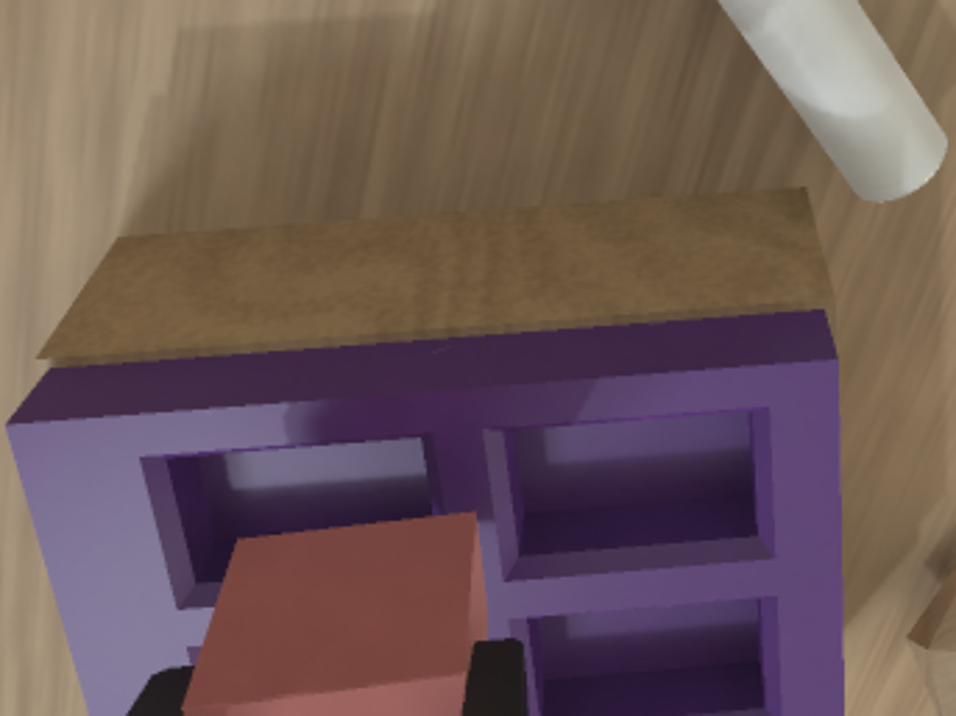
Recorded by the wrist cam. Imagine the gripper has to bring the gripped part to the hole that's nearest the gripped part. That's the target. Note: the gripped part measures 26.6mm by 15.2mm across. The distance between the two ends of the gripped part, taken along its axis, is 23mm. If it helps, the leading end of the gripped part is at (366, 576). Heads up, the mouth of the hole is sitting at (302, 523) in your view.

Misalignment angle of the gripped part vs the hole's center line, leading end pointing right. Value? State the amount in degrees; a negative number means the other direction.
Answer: -4

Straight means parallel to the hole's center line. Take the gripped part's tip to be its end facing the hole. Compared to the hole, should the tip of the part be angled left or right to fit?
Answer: Right.

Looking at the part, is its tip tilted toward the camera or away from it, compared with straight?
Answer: away

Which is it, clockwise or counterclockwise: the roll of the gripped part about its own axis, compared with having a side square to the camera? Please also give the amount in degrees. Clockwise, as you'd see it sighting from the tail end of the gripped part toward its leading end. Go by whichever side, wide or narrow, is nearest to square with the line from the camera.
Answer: counterclockwise, 15 degrees
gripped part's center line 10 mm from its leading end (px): (354, 644)
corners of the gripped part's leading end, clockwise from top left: (237, 537), (476, 510), (488, 613), (258, 642)
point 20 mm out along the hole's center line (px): (254, 655)

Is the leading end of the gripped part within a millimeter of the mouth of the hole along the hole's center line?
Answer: no
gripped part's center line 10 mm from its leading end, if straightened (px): (347, 645)
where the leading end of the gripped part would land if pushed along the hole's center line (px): (380, 528)
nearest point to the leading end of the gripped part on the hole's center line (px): (284, 572)
